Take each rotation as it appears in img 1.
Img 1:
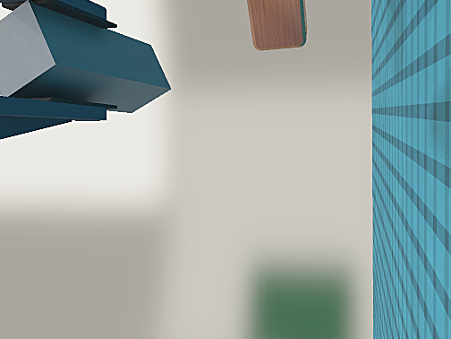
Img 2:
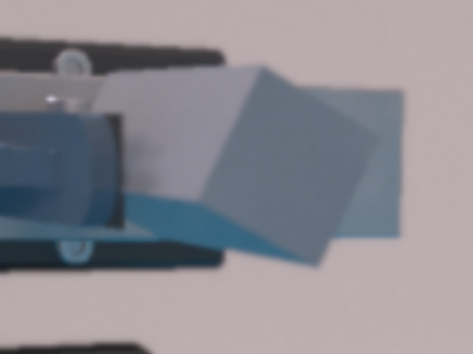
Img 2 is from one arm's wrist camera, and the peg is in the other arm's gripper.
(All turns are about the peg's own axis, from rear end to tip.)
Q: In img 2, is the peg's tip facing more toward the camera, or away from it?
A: toward
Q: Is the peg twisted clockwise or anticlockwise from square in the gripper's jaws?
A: anticlockwise
